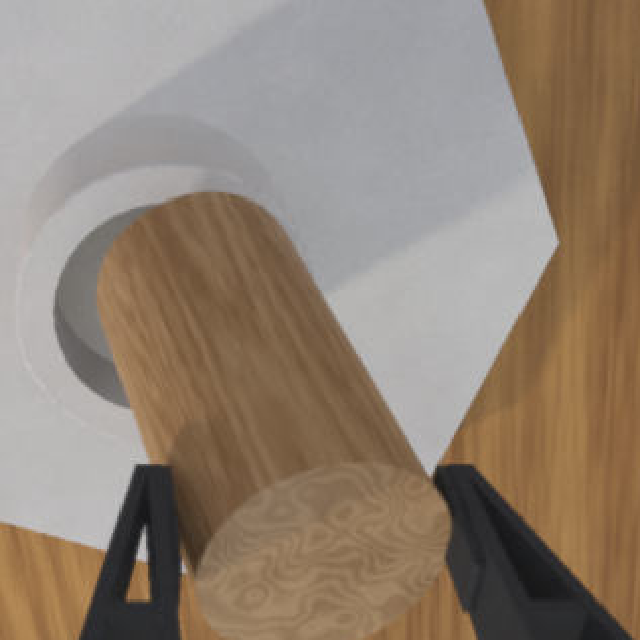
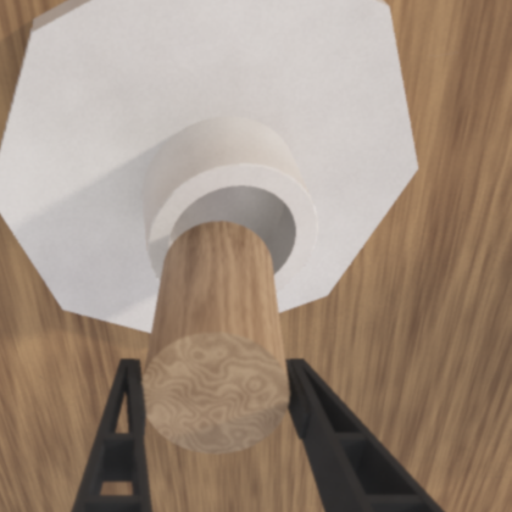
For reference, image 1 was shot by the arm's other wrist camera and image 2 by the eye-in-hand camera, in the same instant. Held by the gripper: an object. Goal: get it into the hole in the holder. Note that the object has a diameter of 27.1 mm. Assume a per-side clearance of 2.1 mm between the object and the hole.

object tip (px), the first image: (195, 284)
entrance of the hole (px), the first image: (165, 312)
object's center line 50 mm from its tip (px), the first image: (308, 531)
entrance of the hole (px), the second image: (231, 243)
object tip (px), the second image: (216, 273)
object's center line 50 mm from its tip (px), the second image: (214, 381)
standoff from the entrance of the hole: 5 mm
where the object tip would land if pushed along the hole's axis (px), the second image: (214, 262)
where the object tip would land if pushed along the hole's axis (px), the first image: (192, 272)
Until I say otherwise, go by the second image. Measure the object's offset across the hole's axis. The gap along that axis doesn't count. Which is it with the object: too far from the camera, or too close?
Too far from the camera, 4 mm.
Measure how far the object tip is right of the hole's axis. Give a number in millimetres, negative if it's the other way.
-5
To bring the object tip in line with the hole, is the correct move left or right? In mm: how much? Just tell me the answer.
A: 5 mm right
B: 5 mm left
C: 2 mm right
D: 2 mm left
A
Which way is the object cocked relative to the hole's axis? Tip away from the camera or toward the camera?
away
